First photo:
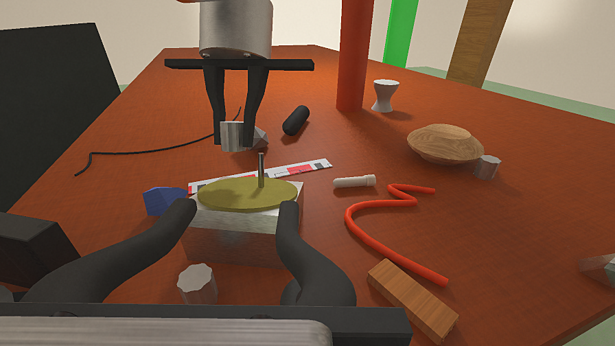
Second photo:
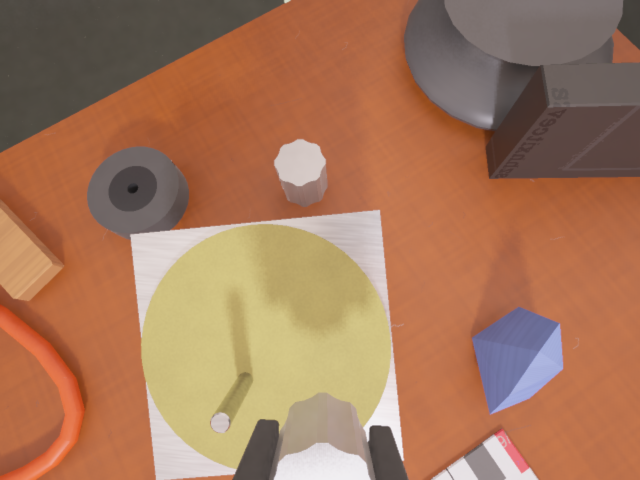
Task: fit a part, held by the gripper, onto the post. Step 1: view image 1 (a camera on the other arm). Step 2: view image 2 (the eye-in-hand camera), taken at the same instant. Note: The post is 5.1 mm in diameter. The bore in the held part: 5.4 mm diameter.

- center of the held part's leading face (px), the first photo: x=233, y=150
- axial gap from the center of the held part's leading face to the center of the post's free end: 0.3 mm
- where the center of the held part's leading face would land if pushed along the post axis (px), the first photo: x=233, y=150
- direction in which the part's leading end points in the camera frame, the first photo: [-0.03, 0.97, 0.25]
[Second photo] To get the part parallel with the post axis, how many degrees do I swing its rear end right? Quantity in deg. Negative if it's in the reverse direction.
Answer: -1.0
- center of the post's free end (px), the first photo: x=261, y=153
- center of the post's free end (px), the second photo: x=219, y=423
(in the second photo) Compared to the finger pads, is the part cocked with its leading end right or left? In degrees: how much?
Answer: left, 1.0°
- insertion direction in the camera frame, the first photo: [-0.04, 0.97, 0.25]
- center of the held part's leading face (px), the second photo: x=322, y=434
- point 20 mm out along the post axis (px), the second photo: x=191, y=472
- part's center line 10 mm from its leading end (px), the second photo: x=322, y=457
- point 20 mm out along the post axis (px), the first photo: x=260, y=128
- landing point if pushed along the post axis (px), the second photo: x=322, y=433
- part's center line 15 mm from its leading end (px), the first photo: x=233, y=132
